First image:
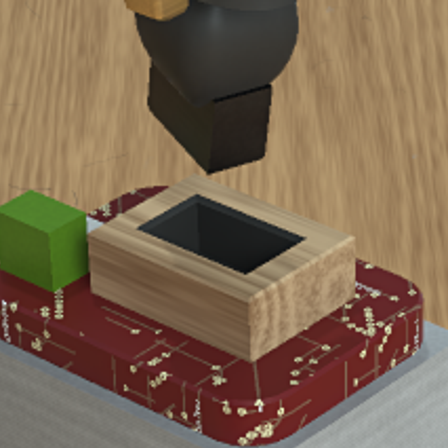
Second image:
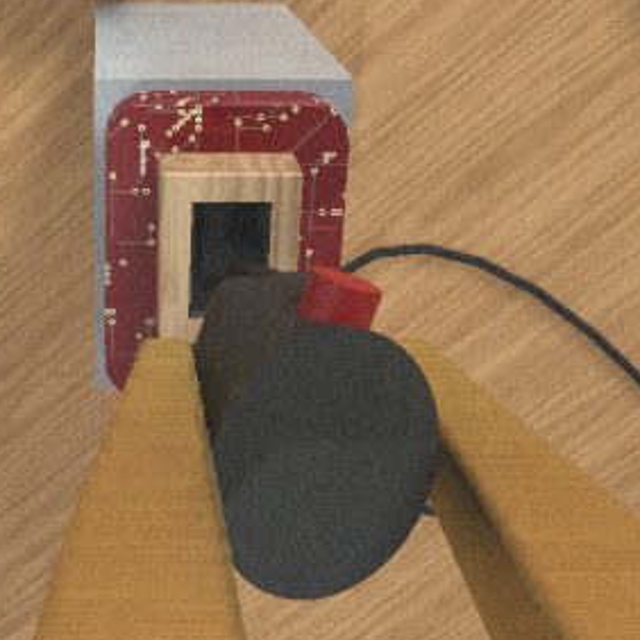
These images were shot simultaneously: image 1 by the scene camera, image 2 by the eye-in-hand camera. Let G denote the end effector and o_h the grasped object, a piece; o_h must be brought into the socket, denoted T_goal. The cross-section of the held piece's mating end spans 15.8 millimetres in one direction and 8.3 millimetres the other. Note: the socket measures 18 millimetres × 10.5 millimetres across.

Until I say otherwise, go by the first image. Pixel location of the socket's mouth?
(220, 233)

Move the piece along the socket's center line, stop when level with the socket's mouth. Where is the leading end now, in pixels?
(208, 228)

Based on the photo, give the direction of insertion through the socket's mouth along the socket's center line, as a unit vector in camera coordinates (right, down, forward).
[0.05, 0.80, 0.60]

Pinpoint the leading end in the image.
(205, 135)

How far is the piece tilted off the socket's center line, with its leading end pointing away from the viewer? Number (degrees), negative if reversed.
+8

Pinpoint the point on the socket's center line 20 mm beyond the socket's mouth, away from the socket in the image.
(215, 92)

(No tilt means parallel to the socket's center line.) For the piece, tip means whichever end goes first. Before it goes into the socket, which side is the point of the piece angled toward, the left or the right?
It's angled toward the left.

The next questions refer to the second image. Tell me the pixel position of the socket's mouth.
(229, 261)

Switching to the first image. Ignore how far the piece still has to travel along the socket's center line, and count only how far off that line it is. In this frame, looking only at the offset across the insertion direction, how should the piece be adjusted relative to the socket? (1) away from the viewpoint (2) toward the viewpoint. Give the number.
2

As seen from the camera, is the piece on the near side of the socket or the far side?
far

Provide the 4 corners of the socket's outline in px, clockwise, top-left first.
(142, 228), (196, 197), (299, 238), (245, 271)

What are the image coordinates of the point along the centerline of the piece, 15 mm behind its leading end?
(214, 34)

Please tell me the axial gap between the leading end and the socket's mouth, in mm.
13 mm

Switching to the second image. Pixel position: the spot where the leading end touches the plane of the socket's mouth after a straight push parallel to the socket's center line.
(228, 274)

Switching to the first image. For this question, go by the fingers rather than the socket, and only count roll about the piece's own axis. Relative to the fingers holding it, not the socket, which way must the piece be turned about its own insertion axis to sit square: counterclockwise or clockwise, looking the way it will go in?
Counterclockwise

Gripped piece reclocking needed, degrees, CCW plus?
+17°

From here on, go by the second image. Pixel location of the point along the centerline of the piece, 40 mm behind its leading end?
(305, 432)

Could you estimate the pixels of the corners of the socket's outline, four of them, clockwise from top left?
(196, 206), (267, 206), (261, 314), (193, 314)

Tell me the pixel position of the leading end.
(239, 315)

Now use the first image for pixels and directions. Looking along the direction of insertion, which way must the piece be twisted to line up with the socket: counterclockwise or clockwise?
counterclockwise

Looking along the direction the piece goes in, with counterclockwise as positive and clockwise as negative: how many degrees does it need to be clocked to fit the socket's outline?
18°

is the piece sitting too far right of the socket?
no

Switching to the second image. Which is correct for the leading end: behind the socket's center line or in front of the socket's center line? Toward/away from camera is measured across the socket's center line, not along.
Behind

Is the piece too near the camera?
No

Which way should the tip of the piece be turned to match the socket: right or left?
Right

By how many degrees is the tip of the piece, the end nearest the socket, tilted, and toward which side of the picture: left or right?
5° to the left
